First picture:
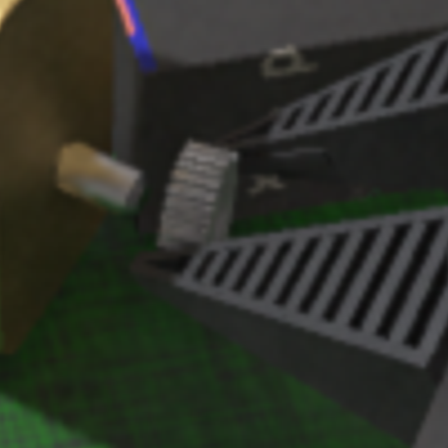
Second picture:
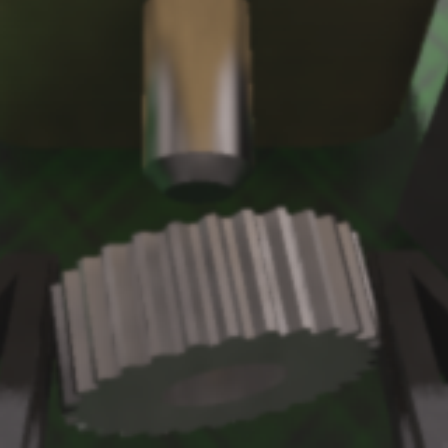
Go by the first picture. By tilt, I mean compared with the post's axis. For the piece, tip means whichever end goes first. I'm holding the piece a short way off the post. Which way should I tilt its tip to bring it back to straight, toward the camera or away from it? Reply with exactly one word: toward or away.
away

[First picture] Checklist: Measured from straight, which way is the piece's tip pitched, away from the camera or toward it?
The tip is pitched 4° toward the camera.

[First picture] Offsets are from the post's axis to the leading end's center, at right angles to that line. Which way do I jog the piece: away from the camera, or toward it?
away

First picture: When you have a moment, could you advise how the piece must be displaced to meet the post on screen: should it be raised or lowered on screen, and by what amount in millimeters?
Lowered, 1.3 mm

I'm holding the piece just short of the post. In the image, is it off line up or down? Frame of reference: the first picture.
up

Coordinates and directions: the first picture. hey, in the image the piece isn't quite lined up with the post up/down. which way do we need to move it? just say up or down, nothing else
down

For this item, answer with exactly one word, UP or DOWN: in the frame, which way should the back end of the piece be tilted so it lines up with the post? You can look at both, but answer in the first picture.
DOWN

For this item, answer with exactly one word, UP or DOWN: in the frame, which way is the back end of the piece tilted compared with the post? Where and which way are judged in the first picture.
UP

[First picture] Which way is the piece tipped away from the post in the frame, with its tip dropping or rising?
dropping
